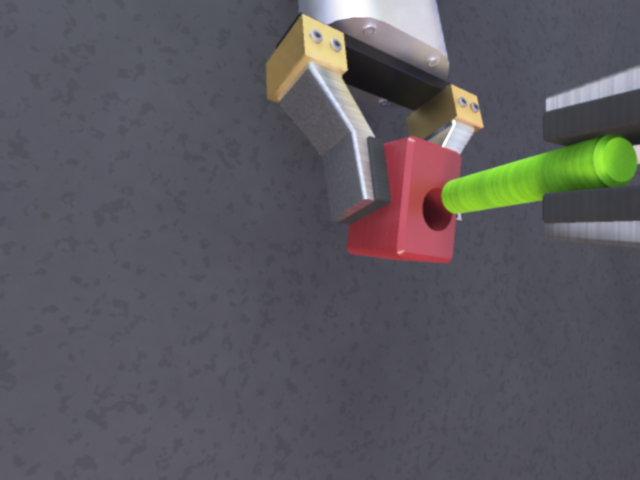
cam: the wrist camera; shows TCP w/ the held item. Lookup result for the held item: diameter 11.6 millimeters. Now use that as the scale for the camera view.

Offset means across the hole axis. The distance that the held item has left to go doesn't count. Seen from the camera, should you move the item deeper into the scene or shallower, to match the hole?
Shallower
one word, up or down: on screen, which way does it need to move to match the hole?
down
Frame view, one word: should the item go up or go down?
down
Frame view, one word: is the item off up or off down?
up
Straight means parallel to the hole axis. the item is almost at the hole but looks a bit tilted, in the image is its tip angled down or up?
its tip is angled down.
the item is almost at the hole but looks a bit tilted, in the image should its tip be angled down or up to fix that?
its tip should be angled up.
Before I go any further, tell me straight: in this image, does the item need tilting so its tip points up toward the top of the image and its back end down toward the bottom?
Yes
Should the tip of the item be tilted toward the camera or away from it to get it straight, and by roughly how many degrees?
Toward the camera, 17°
